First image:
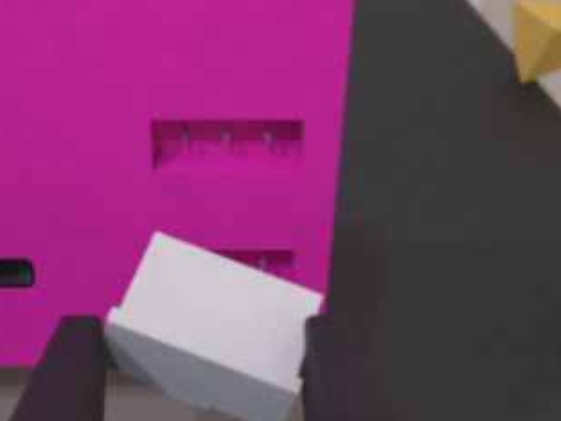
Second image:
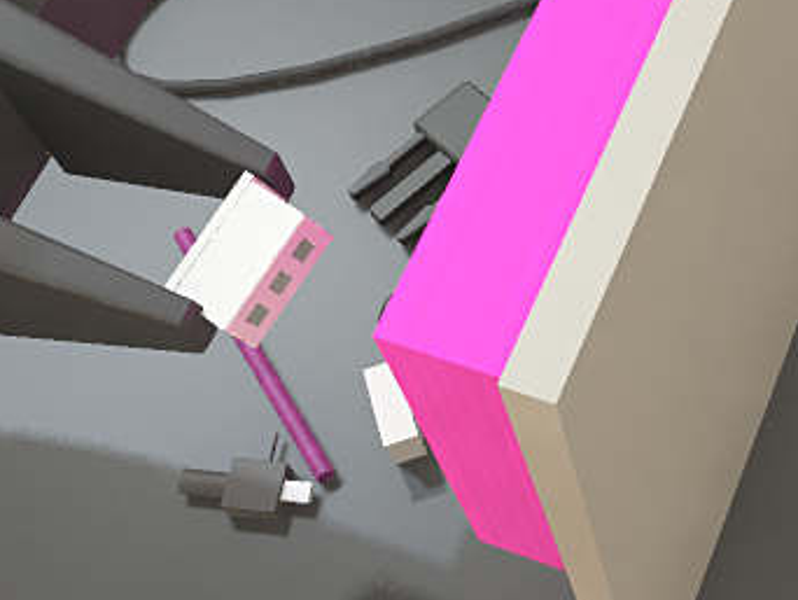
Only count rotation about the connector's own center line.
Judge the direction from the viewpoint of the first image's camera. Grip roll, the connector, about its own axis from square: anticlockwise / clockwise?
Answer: Clockwise
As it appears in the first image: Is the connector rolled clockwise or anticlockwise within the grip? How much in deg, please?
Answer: 12° clockwise
